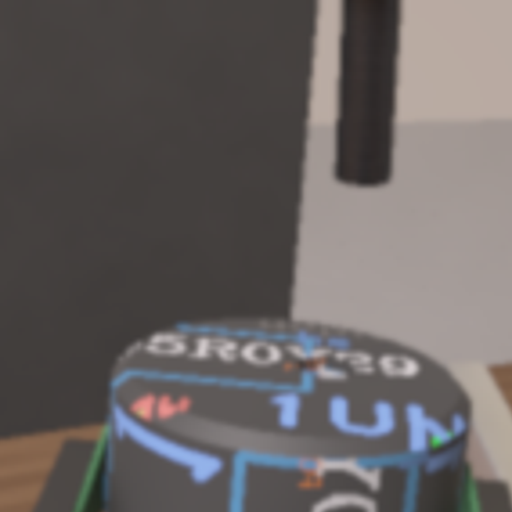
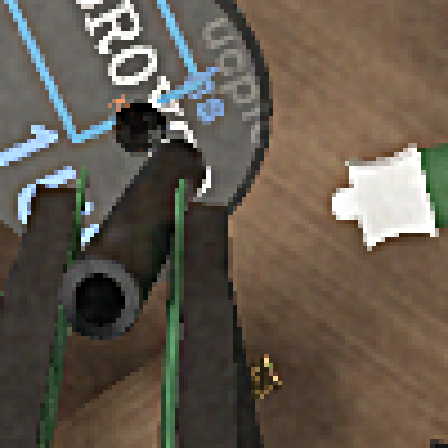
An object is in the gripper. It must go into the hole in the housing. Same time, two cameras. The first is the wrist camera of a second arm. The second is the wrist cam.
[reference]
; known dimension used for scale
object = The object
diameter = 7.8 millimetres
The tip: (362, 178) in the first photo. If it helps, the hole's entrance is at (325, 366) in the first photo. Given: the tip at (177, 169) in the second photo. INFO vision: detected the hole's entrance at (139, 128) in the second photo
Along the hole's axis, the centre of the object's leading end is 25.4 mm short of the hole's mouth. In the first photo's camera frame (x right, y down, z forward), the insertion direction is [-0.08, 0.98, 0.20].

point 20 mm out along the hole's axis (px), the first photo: (339, 222)
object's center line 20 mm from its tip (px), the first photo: (370, 30)
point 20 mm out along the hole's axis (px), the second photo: (137, 156)
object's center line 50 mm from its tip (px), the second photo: (109, 283)
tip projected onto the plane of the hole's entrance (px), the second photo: (175, 132)
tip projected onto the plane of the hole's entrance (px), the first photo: (344, 357)
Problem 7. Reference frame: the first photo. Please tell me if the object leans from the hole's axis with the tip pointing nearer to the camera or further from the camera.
further
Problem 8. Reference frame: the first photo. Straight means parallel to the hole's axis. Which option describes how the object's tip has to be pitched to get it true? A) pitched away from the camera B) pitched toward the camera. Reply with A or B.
B
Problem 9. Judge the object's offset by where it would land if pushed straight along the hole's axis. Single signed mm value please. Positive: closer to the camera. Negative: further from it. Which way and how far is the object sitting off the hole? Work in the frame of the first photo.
-4.6
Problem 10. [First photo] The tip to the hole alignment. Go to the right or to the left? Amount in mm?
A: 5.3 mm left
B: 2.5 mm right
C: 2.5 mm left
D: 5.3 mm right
C
